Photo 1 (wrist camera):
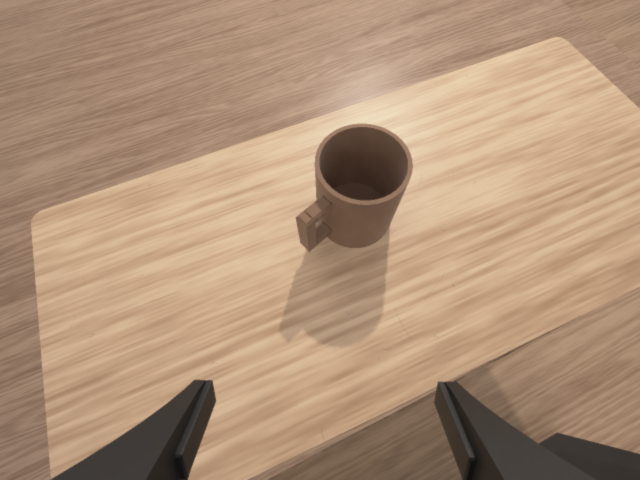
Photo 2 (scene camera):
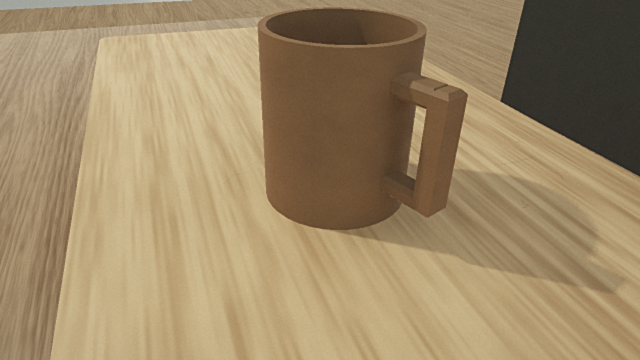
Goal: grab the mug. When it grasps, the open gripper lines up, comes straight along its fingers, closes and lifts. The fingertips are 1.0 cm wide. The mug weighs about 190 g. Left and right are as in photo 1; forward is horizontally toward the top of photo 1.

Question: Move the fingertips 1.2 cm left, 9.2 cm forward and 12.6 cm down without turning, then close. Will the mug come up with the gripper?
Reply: No.

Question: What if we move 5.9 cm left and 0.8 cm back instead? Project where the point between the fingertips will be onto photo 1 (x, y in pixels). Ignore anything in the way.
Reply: (153, 414)

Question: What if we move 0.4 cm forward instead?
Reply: (324, 379)
